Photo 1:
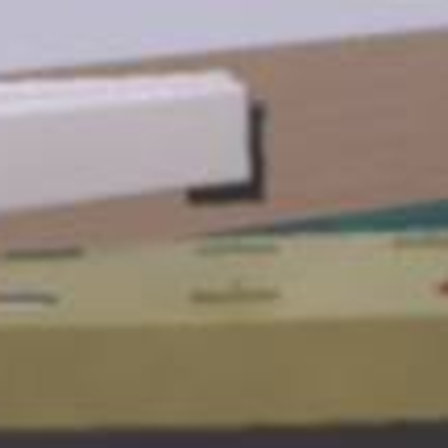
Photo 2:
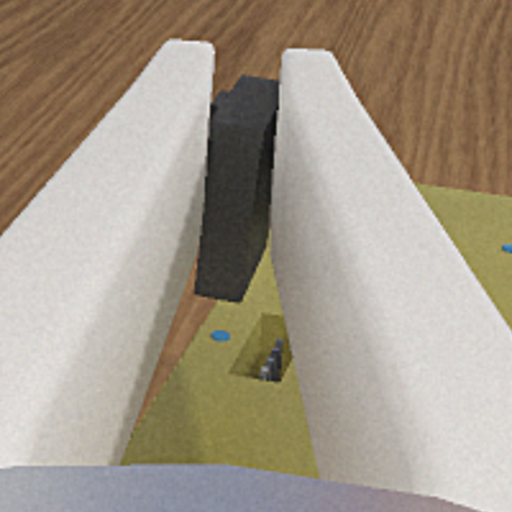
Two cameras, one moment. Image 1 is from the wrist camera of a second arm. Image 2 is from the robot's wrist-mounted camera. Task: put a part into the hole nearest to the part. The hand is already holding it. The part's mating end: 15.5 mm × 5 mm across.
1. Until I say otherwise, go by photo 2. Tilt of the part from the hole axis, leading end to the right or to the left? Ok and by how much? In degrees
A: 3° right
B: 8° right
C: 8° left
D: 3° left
D
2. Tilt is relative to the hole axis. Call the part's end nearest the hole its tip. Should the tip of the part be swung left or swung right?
It should be swung right.
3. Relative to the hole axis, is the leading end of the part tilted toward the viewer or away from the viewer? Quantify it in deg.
1° away
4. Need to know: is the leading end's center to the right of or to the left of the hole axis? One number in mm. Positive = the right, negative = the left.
-5
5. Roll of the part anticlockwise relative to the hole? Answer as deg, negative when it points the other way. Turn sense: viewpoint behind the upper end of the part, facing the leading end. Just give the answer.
3
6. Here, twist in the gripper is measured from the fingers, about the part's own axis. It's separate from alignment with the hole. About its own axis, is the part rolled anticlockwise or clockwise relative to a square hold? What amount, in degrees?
9° clockwise
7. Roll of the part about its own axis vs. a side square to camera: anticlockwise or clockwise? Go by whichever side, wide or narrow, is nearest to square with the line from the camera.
clockwise
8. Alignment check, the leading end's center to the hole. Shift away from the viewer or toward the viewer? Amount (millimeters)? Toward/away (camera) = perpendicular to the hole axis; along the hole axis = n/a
1 mm away
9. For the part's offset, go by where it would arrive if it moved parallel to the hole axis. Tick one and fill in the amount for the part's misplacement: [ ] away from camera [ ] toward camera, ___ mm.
Toward camera, 1 mm
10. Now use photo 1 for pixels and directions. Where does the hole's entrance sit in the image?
[237, 249]
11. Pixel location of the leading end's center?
[226, 200]
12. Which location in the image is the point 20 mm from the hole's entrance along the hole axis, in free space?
[233, 149]
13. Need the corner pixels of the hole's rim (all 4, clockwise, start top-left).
[197, 246], [278, 243], [278, 252], [196, 254]
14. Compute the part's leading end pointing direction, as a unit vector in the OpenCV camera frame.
[0.10, 0.96, 0.25]
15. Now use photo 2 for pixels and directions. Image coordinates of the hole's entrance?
[270, 346]
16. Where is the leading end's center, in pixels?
[231, 271]
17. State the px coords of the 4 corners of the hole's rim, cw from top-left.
[262, 312], [310, 320], [280, 383], [227, 373]
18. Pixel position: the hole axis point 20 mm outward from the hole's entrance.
[284, 171]
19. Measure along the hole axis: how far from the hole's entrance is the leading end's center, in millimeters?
9 mm
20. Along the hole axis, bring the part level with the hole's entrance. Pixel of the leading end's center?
[226, 346]
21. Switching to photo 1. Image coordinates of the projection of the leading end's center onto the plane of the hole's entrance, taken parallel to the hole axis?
[228, 242]
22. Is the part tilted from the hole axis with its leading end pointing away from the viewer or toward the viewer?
away
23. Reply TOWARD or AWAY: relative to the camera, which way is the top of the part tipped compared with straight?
TOWARD
